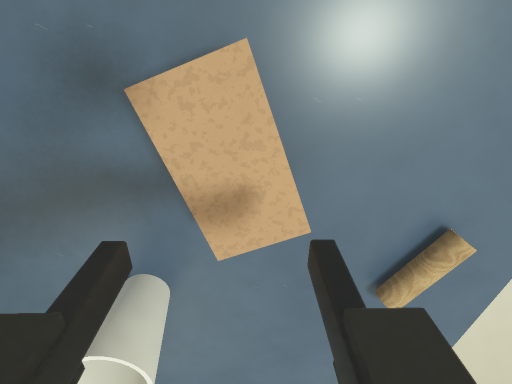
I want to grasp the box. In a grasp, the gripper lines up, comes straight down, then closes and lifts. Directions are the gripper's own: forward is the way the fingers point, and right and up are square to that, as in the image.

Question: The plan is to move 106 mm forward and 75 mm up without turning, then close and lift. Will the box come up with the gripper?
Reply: No
